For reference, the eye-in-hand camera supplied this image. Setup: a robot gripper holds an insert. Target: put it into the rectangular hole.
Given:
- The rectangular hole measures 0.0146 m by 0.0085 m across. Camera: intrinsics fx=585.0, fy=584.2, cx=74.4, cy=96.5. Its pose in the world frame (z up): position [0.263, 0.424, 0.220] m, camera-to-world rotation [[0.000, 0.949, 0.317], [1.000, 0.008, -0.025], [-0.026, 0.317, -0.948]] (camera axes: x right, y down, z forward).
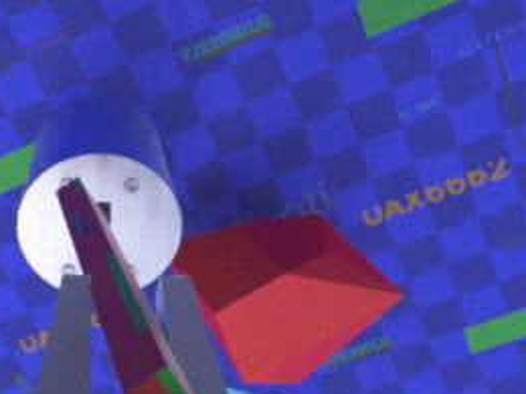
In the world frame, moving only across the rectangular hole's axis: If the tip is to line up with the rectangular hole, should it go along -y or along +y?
+y
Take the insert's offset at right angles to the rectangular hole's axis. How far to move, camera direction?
17 mm away from the camera.
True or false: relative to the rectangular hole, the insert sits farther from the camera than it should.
False
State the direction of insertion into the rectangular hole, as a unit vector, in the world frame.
[0.00, 0.00, -1.00]
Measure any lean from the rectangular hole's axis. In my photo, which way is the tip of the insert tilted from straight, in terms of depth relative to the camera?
Away from the camera
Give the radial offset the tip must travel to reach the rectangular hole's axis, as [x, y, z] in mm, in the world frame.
[16.9, 5.4, 0.0]
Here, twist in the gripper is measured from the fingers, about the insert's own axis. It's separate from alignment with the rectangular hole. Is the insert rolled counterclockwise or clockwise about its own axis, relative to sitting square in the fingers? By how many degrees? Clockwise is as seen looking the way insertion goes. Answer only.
32° counterclockwise
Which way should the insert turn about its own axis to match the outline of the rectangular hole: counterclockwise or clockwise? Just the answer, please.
clockwise
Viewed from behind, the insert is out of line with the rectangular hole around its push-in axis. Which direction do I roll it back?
Clockwise
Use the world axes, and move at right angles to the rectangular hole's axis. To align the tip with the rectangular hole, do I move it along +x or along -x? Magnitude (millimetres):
17 mm +x
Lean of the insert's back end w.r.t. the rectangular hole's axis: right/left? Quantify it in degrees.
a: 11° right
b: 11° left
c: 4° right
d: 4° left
a
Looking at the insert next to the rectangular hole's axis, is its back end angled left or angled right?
right
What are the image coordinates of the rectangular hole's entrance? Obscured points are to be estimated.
[97, 222]
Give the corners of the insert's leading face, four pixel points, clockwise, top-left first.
[54, 191], [78, 175], [103, 214], [80, 229]
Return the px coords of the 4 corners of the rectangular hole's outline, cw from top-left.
[84, 201], [111, 201], [110, 242], [83, 241]
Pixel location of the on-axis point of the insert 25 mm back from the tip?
[96, 244]
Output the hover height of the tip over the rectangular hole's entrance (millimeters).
18
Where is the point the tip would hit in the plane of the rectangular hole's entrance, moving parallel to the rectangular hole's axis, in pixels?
[80, 173]
